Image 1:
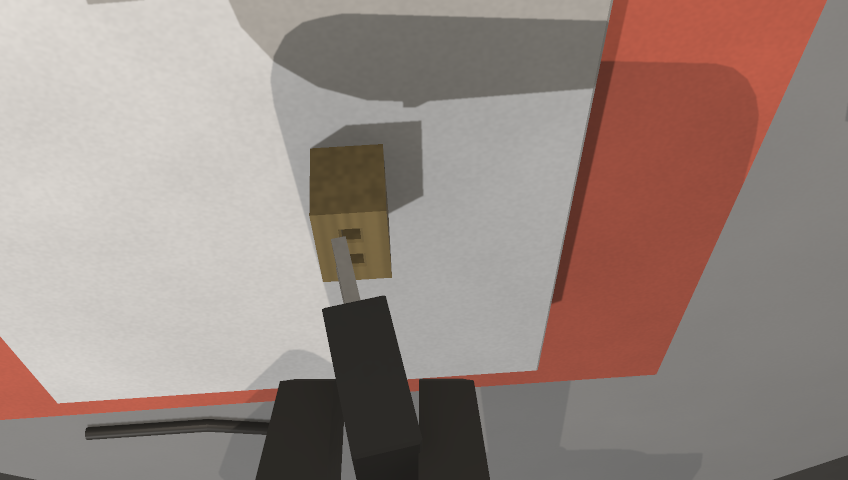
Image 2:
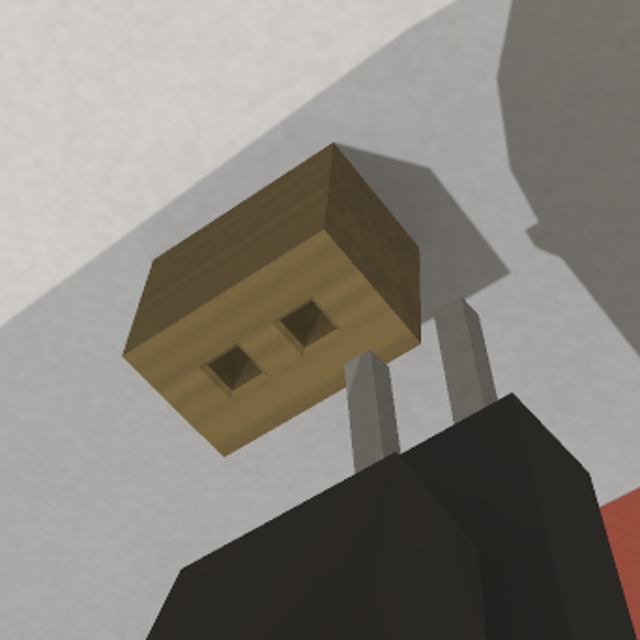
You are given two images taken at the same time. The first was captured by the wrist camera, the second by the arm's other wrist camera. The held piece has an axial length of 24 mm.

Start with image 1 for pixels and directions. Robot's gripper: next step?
Tilt the held piece's rear end 10 deg left, pivoting on its leading end. Move the held piece 1.3 mm right and 9.5 mm to the far side. Then slide it straight in.
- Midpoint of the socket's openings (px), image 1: [352, 248]
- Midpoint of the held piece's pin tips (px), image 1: [341, 256]
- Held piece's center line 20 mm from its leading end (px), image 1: [380, 430]
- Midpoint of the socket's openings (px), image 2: [271, 350]
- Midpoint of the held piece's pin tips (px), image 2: [410, 340]
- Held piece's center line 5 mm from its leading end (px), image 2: [423, 417]
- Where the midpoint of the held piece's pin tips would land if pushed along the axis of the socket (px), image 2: [410, 254]
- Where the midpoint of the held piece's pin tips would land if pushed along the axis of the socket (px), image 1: [340, 198]
